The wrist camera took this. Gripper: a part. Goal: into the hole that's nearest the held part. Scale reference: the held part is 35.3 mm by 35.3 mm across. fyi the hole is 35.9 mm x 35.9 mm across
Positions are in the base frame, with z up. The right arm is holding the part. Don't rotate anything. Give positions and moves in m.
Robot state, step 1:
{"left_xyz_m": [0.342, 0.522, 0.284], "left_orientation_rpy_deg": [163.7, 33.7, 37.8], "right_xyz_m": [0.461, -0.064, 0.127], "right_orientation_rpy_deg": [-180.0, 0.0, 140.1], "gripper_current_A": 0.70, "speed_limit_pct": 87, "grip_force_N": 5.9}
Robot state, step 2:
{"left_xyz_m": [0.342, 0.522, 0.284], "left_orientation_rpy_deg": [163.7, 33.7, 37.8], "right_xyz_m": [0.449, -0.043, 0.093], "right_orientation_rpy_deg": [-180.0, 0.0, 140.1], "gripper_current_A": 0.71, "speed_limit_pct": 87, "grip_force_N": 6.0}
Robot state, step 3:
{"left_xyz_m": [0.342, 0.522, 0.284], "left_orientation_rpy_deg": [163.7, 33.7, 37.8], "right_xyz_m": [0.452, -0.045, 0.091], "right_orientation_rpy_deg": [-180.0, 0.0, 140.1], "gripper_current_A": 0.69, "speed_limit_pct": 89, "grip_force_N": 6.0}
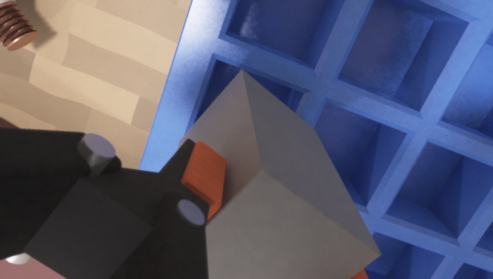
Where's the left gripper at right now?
[0.342, 0.522, 0.284]

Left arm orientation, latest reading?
[163.7, 33.7, 37.8]
